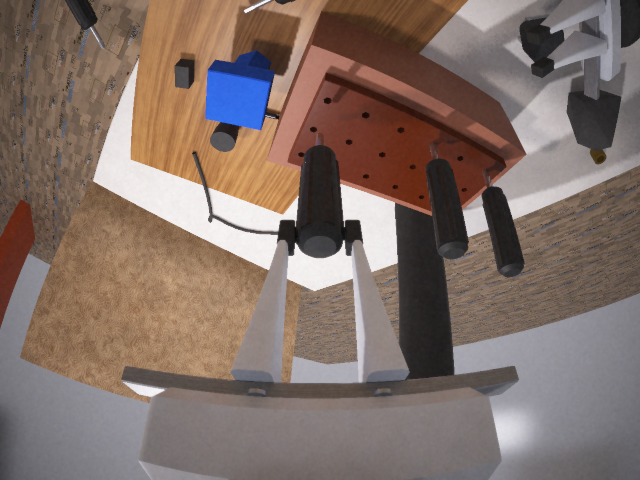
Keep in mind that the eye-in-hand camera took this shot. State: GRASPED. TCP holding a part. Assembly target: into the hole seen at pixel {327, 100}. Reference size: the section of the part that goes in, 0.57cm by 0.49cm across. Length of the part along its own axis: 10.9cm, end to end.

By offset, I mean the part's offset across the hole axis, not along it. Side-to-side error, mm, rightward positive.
-2.3 mm
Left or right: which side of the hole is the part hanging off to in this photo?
left
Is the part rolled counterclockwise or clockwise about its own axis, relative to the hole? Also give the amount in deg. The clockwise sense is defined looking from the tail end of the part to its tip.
Unclear from this view: probably between 9 degrees clockwise and 28 degrees counterclockwise. I'd look again from closer, or from another side.
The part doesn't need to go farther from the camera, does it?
No, it doesn't.
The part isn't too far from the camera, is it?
Yes, it is.
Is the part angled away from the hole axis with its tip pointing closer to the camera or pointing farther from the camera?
farther
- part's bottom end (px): (319, 135)
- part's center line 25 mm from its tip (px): (319, 152)
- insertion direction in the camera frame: [0.08, -0.85, 0.53]
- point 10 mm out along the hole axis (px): (326, 108)
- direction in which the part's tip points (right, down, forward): [0.00, -0.70, 0.72]
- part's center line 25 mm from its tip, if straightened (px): (316, 160)
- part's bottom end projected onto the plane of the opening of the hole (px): (322, 114)
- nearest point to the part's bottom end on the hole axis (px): (325, 121)
